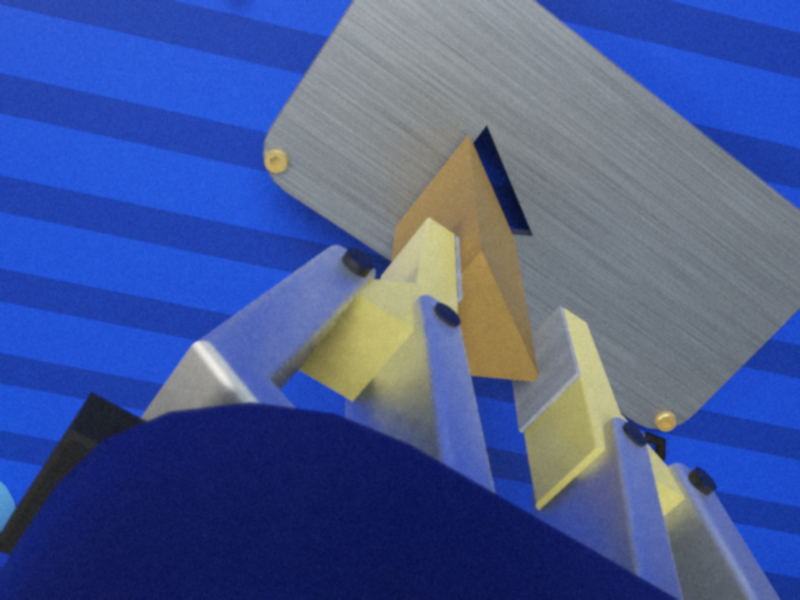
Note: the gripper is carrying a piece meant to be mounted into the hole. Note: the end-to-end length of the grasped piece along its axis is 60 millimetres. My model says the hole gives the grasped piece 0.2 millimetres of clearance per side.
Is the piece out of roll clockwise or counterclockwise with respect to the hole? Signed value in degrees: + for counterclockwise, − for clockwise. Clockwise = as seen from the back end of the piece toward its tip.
0
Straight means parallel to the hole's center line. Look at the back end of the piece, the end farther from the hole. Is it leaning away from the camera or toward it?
Away
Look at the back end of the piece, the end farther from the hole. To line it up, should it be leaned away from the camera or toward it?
Toward it
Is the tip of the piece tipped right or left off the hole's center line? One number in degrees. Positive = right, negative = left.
3
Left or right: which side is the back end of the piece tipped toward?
Left
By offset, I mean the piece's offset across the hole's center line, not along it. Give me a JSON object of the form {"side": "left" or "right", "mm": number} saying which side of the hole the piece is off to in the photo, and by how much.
{"side": "left", "mm": 4.4}
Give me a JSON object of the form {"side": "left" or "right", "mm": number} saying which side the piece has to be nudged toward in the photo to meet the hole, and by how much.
{"side": "right", "mm": 4.4}
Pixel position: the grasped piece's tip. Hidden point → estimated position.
(459, 201)
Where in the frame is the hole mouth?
(476, 196)
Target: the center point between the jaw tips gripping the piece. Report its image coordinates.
(485, 300)
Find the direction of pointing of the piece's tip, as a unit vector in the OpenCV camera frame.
[0.03, -0.50, 0.87]
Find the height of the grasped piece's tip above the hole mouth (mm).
1.4 mm
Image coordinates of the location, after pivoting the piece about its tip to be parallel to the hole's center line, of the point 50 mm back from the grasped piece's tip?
(476, 284)
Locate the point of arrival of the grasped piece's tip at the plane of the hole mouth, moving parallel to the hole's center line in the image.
(458, 200)
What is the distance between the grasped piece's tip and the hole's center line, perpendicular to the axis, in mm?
4.4 mm
